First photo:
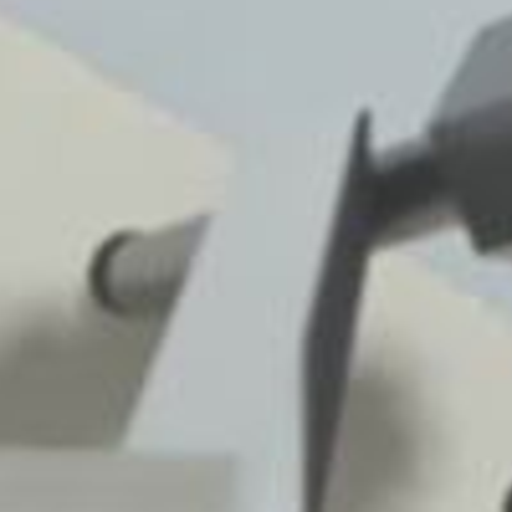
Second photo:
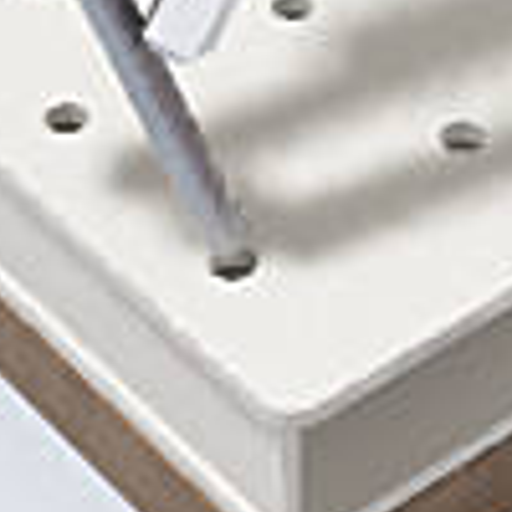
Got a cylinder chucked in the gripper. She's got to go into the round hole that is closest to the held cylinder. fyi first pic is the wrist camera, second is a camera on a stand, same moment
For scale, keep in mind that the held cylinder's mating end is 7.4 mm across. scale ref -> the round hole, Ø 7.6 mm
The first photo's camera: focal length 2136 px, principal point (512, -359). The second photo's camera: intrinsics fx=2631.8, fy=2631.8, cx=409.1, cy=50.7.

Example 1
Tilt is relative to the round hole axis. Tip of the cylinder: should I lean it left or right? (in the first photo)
Right.
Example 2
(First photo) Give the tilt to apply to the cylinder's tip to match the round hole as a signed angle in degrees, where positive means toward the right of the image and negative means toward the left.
+21.2°
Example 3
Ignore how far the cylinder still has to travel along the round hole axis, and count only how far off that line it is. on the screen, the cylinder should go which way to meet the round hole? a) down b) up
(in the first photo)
b
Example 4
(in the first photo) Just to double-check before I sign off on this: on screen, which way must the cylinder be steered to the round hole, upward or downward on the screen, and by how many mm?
Upward, 0.9 mm
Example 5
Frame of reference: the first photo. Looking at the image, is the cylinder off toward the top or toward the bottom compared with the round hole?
It's off toward the bottom of the image.
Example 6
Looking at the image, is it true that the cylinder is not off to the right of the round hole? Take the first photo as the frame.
No
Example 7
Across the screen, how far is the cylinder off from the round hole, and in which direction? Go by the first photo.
0.9 mm to the right
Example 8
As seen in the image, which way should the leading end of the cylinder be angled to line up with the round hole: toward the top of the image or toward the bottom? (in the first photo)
top
